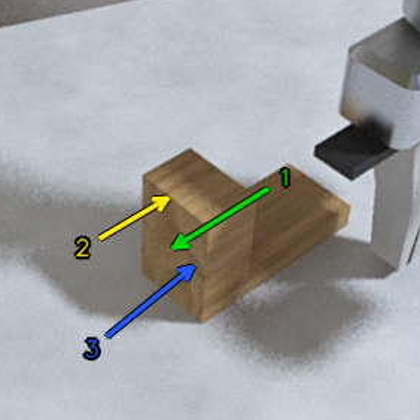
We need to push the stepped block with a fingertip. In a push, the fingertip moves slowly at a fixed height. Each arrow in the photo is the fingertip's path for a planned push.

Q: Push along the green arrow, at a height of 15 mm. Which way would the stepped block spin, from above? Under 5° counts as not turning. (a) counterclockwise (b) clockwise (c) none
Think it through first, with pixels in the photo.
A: The push goes from (266, 189) to (174, 247).
In the photo, it goes mostly left.
The center of mass is at (222, 232). Projected to the push's height, it's at (221, 243).
The push's line passes above the center of mass.
Pushing left, above the center of mass, turns it counterclockwise.
Answer: a
